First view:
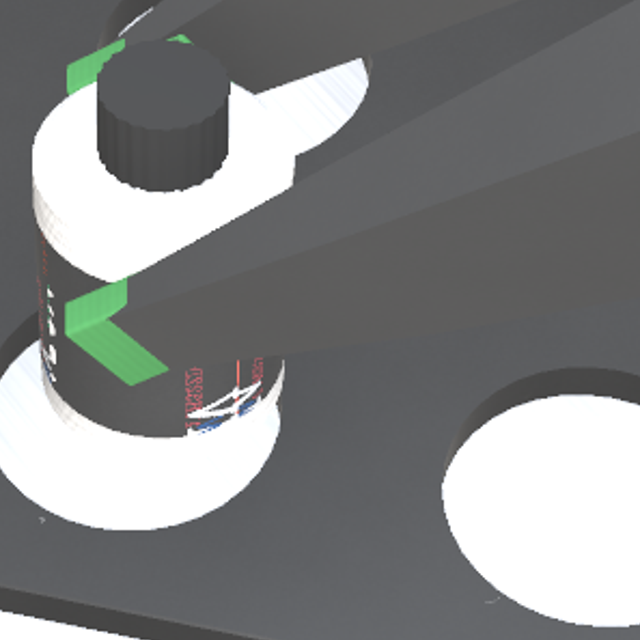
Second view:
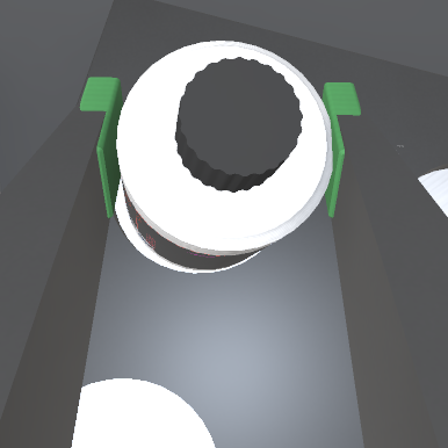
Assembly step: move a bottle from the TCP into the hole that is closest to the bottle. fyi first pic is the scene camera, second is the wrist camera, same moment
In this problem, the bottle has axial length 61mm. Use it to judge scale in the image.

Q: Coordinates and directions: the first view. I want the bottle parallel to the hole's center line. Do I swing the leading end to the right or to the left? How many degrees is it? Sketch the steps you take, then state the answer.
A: Leading end at (162, 377)
50 mm back along its center line: (162, 141)
If it were straight, that would be at (160, 172)
The difference has a component of 3.4 px to the right
At about 7.12 px/mm, that's 3.4 / 7.12 = 0.5 mm
Its tail end leans asin(0.5 / 50) = 1° that way, so its leading end points to the left
Answer: right, 1 degree

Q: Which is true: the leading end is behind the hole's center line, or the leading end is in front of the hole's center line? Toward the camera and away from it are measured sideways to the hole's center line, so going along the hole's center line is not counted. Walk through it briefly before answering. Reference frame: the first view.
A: The first view: leading end at (162, 377), hole at (131, 402)
The second view: leading end at (204, 194), hole at (202, 179)
Let g be the gap along the axis, d the offset away from the first view's camera, and s the offset to the right in the first view
s ≈ 4.9 mm
In the first view it looks 3.8 mm out along the axis: 0.57 g + 0.82 d - 0.01 s = 3.8
In the second view it looks 0.1 mm across the axis (right is positive): 0.99 d - 0.14 s = 0.1
Solving: g = 5.6 mm, d = 0.8 mm
Answer: behind

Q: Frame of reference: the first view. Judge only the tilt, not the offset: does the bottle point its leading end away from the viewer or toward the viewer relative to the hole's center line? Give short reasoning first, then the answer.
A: Leading end at (162, 377)
50 mm back along its center line: (162, 141)
If it were straight, that would be at (160, 172)
The difference has a component of 32.6 px away from the viewer
At about 5.52 px/mm, that's 32.6 / 5.52 = 5.9 mm
Its tail end leans asin(5.9 / 50) = 7° that way, so its leading end points toward the viewer
Answer: toward
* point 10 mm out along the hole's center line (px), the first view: (130, 365)
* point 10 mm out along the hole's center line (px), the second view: (200, 170)
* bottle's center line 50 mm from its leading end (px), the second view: (232, 135)
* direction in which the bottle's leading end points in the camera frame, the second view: [-0.22, 0.25, 0.94]
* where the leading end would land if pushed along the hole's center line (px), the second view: (205, 198)
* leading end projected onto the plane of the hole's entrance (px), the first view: (163, 397)

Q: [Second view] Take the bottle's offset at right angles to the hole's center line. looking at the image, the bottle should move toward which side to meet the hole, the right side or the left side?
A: the left side
